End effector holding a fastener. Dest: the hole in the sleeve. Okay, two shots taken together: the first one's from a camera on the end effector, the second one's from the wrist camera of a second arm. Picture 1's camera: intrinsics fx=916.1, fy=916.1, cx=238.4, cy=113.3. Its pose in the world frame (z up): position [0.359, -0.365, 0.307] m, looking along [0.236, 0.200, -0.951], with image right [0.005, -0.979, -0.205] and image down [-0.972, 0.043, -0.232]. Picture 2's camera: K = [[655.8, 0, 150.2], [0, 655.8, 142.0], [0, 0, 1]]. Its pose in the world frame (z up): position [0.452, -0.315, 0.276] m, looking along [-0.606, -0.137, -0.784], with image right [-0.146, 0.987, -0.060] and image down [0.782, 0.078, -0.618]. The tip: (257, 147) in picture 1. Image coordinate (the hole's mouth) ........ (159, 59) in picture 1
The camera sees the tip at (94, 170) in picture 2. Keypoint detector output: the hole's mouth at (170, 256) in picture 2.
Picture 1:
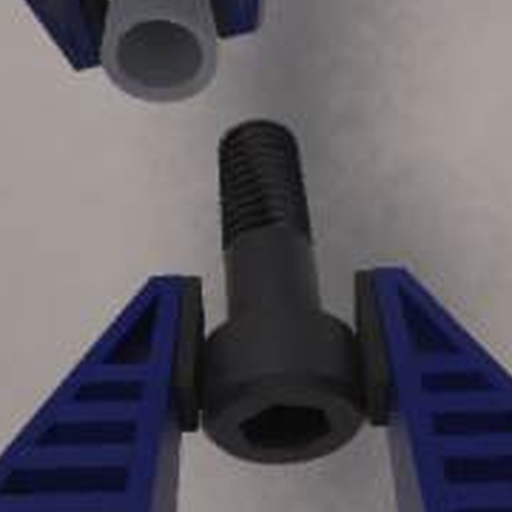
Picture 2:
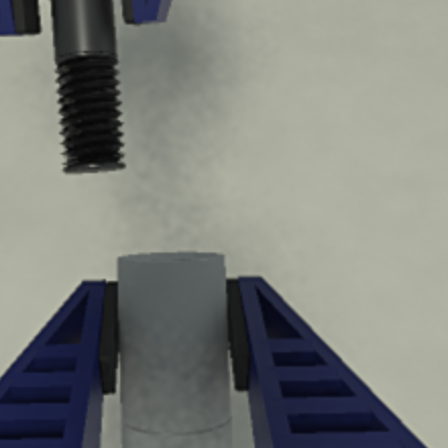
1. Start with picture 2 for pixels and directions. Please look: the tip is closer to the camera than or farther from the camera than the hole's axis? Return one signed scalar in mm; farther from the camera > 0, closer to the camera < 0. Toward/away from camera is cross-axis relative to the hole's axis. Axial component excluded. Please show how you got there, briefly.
Picture 2: tip at (94, 170), hole at (170, 256)
Picture 1: tip at (257, 147), hole at (159, 59)
Let g be the gap along the axis, d the offset away from picture 2's camera, and s the offset to the right in picture 2
s ≈ -12.8 mm
In picture 2 it looks 15.6 mm out along the axis: 1.0 g + 0.08 d = 15.6
In picture 1 it looks 11.0 mm out along the axis: 0.63 g + 0.69 d + 0.35 s = 11.0
Solving: g = 14.9 mm, d = 8.8 mm
Final answer: 8.8
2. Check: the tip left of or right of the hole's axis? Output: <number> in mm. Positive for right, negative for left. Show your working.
Tip at (94, 170), hole at (170, 256)
Gap along the axis ≈ 14.9 mm
Pushed straight in, it lands at (96, 254)
Its miss has a component of 74.2 px left
Scale that way ≈ 5.81 px/mm
Offset = 74.2 / 5.81 = 12.8 mm
Final answer: -12.8
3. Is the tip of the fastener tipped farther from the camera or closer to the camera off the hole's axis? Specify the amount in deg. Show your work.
Tip at (94, 170)
30 mm back along its center line: (82, 9)
If it were straight, that would be at (91, 8)
The difference has a component of 0.7 px farther from the camera
At about 1.62 px/mm, that's 0.7 / 1.62 = 0.4 mm
Its tail end leans asin(0.4 / 30) = 1° that way, so its tip points closer to the camera
Final answer: Closer, 1°
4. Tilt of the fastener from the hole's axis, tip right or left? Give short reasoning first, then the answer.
Tip at (94, 170)
30 mm back along its center line: (82, 9)
If it were straight, that would be at (91, 8)
The difference has a component of 8.6 px left
At about 5.42 px/mm, that's 8.6 / 5.42 = 1.6 mm
Its tail end leans asin(1.6 / 30) = 3° that way, so its tip points right
Final answer: Right
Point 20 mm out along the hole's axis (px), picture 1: (149, 151)
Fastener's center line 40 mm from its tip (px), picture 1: (282, 395)
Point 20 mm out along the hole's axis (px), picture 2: (167, 136)
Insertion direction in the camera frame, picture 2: [0.03, 1.00, -0.09]
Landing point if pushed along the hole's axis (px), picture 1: (256, 80)
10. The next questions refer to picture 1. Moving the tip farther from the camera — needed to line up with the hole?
No
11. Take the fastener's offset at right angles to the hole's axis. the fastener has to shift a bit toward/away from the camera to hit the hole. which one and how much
toward, 3.4 mm
